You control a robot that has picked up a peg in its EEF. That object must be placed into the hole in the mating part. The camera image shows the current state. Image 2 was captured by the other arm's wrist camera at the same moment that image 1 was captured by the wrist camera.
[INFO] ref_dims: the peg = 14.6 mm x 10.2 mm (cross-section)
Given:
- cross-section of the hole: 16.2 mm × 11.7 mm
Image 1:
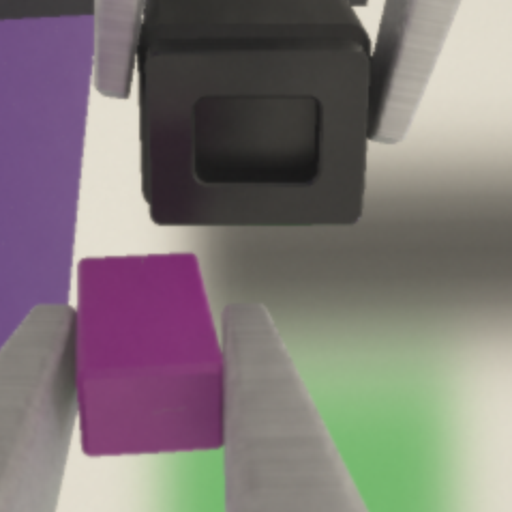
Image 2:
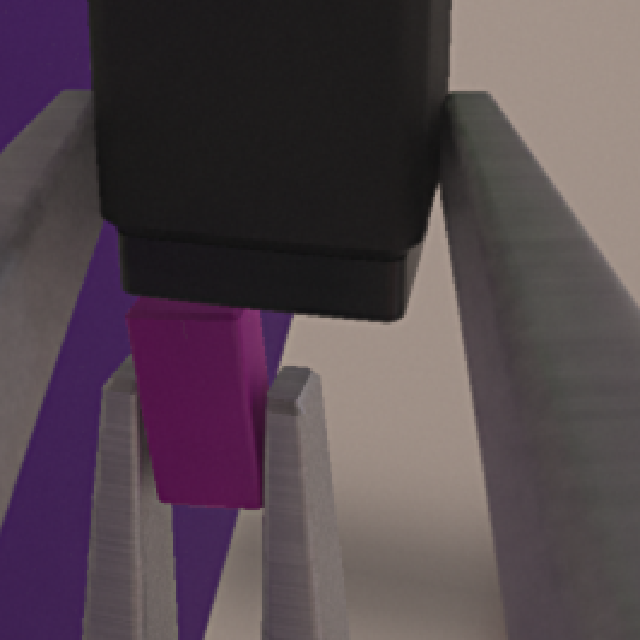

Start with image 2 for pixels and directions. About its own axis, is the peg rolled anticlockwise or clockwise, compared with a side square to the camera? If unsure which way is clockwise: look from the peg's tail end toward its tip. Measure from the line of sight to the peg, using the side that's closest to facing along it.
anticlockwise
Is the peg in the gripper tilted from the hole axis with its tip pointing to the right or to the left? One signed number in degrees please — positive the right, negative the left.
-5
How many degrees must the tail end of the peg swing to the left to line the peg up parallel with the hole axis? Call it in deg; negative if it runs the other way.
5
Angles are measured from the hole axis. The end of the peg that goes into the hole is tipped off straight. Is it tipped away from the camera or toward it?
away
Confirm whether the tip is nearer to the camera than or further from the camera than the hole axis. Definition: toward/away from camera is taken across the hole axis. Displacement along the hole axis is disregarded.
further
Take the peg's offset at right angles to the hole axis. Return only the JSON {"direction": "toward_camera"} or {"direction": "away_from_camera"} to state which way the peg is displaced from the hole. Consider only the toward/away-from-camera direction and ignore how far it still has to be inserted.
{"direction": "away_from_camera"}
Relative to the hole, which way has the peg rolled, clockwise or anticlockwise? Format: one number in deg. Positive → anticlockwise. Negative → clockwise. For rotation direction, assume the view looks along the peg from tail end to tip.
0
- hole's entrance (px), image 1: (257, 141)
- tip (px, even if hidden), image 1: (138, 290)
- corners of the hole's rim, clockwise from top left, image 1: (194, 98), (321, 98), (318, 183), (195, 184)
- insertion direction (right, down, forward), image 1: [0.01, -0.43, 0.90]
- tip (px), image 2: (190, 296)
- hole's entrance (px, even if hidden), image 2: (283, 256)
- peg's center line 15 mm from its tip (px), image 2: (206, 401)
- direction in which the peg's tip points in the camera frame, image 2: [-0.09, -0.97, -0.21]
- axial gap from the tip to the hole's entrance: 14.2 mm
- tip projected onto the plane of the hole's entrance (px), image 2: (186, 191)
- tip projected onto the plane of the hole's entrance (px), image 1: (144, 240)
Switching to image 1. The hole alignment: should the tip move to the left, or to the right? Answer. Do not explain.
right
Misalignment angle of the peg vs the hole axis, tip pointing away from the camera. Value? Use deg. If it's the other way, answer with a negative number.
3
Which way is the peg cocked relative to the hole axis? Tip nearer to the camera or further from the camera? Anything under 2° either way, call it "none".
further
